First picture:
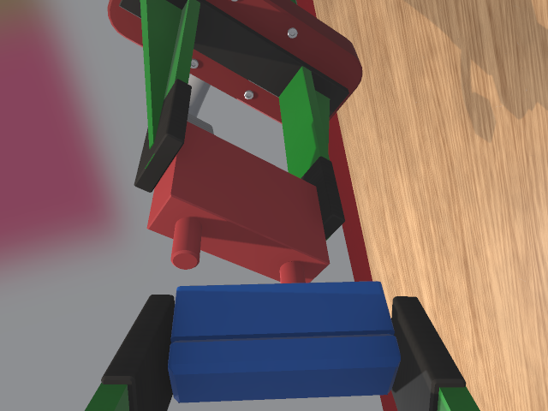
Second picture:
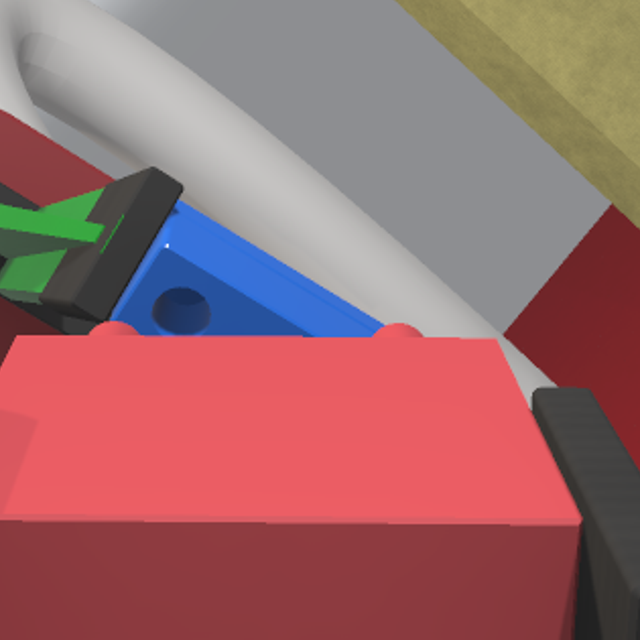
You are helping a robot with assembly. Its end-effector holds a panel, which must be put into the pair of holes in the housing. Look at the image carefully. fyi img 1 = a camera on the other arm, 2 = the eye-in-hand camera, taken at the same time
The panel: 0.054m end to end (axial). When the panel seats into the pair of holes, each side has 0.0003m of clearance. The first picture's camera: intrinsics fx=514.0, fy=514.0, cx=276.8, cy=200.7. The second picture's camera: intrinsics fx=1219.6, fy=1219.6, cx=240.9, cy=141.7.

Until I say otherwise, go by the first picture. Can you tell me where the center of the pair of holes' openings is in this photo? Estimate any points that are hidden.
(279, 301)
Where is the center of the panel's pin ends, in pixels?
(242, 283)
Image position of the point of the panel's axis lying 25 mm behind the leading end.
(242, 223)
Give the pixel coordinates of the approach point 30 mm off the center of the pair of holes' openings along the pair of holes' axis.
(273, 223)
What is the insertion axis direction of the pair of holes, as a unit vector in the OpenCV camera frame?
[0.06, 0.65, -0.75]
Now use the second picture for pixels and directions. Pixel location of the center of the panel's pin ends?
(255, 347)
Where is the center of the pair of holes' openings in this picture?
(292, 381)
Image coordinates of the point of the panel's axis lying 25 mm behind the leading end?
(255, 438)
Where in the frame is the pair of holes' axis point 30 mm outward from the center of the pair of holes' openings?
(298, 490)
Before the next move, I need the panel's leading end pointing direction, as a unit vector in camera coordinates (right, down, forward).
[0.01, -0.24, 0.97]
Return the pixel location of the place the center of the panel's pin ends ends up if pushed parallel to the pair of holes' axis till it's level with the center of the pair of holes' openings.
(255, 316)
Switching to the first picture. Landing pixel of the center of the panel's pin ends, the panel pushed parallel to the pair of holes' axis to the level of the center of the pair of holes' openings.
(243, 315)
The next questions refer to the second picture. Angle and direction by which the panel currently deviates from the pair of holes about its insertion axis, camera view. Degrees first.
32° counterclockwise
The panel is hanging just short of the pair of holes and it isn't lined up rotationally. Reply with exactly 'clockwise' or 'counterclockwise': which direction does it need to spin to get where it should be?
clockwise
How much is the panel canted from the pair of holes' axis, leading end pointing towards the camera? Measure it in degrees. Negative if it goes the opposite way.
0
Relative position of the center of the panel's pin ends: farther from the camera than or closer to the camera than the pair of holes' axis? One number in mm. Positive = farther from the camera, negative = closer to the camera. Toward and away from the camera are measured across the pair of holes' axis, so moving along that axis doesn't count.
-10.0
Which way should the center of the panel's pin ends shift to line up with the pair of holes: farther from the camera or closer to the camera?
Farther
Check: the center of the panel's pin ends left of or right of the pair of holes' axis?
Left
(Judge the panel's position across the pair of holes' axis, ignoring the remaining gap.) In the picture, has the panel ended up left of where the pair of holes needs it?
Yes
